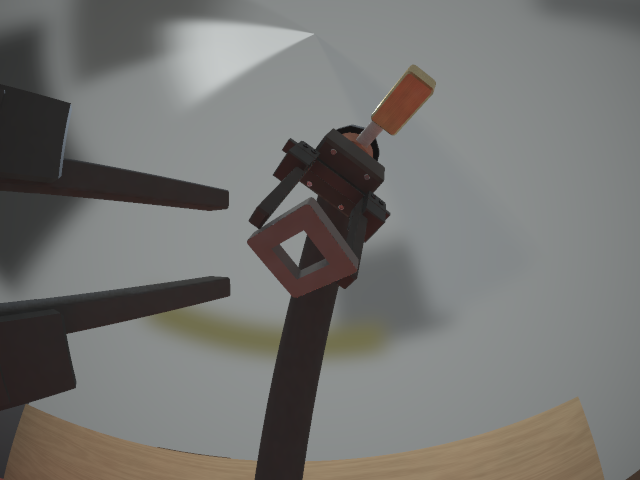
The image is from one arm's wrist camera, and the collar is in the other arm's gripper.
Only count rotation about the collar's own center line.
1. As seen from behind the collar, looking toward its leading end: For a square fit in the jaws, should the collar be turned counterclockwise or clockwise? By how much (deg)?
19.4 degrees clockwise

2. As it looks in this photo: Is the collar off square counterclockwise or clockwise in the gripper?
clockwise

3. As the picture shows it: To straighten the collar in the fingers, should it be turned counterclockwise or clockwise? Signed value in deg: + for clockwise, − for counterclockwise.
-19.4

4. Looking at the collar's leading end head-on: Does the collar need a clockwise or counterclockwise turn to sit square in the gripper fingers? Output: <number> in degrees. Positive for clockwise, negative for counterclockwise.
-19.4
